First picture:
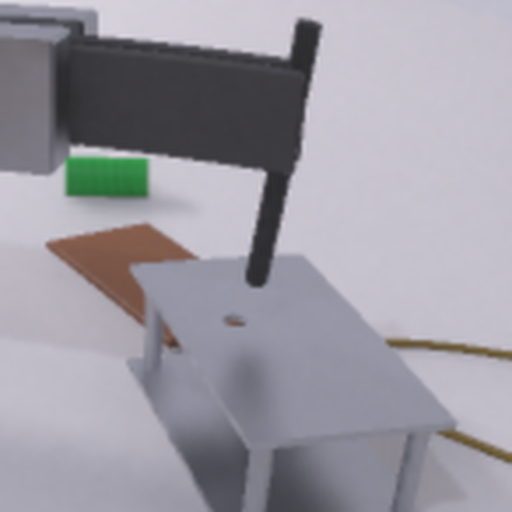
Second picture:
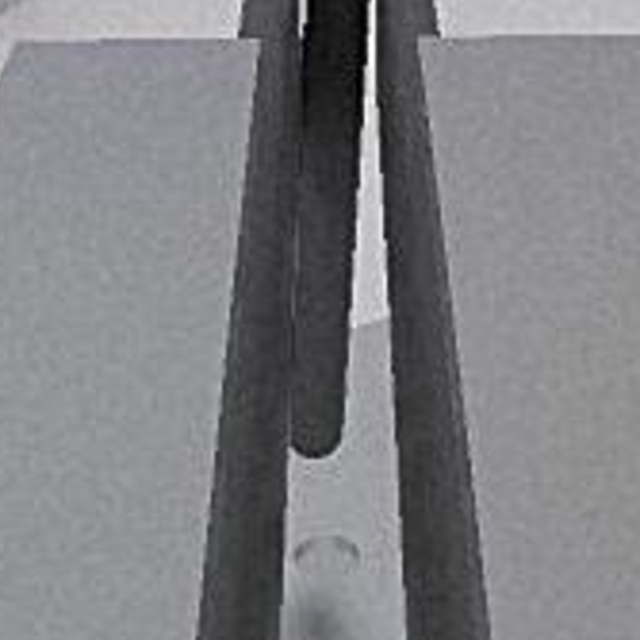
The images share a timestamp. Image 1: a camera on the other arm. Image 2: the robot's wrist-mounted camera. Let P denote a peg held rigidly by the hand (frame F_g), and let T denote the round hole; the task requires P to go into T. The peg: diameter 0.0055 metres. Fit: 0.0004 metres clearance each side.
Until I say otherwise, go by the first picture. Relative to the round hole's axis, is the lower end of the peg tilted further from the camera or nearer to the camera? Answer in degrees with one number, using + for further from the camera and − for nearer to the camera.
4
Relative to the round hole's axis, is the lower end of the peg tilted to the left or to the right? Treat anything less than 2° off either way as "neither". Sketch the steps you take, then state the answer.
Lower end at x=254, y=286
50 mm back along its center line: x=295, y=91
If it were straight, that would be at x=271, y=82
The difference has a component of 24.4 px to the right
At about 4.7 px/mm, that's 24.4 / 4.7 = 5.2 mm
Its top leans asin(5.2 / 50) = 6° that way, so its lower end points to the left
Answer: left
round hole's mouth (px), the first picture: x=235, y=320
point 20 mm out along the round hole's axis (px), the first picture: x=242, y=244
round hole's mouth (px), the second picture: x=327, y=556
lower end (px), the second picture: x=312, y=454
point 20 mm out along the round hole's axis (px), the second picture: x=324, y=382
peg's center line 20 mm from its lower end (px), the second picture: x=323, y=257
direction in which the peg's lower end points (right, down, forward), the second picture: [-0.05, 0.97, 0.26]
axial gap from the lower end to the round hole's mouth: 9.3 mm
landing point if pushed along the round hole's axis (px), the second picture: x=313, y=531
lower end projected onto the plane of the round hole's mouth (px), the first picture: x=251, y=320
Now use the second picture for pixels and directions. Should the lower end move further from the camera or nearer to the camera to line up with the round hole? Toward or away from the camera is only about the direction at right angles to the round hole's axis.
nearer
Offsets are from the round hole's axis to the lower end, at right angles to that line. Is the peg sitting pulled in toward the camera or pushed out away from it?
Pushed out away from the camera, 3.7 mm.
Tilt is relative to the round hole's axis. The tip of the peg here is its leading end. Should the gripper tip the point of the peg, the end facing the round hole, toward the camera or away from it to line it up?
Away from it
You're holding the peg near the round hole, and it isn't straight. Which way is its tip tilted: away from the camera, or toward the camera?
toward
